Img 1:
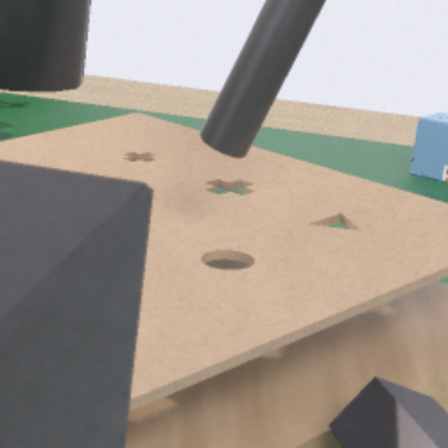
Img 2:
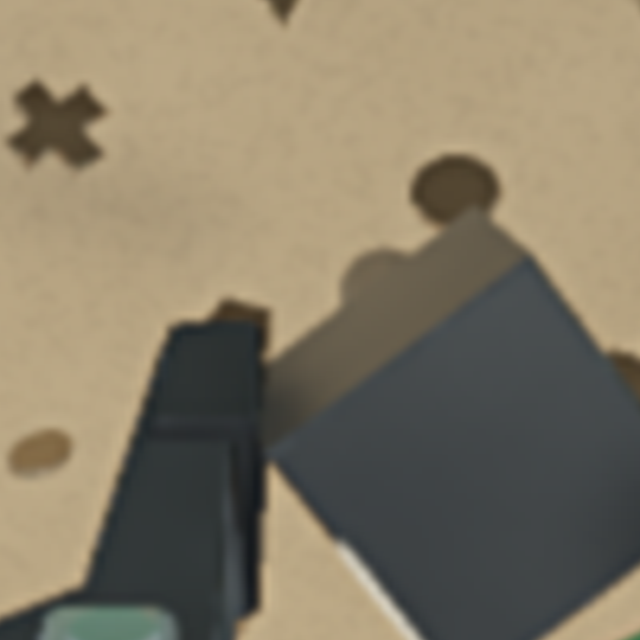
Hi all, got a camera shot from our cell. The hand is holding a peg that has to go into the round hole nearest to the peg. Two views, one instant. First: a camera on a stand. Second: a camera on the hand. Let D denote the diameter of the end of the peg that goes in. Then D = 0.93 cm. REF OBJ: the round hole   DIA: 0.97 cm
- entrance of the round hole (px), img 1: [228, 259]
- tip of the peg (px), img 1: [221, 146]
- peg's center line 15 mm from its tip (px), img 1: [259, 72]
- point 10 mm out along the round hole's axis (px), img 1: [230, 207]
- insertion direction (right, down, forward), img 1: [-0.01, 0.94, 0.33]
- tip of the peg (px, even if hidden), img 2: [385, 294]
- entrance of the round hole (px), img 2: [455, 194]
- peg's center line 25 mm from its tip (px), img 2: [412, 340]
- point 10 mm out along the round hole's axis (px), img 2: [460, 242]
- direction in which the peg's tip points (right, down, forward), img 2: [-0.07, -0.20, 0.98]
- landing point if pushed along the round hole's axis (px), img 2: [382, 198]
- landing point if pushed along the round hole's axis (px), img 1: [217, 244]
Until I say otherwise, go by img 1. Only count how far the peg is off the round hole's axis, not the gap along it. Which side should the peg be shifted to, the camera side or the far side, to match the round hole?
The camera side, 7 mm.
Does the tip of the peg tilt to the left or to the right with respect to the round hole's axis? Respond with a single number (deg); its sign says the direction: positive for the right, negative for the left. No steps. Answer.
-23
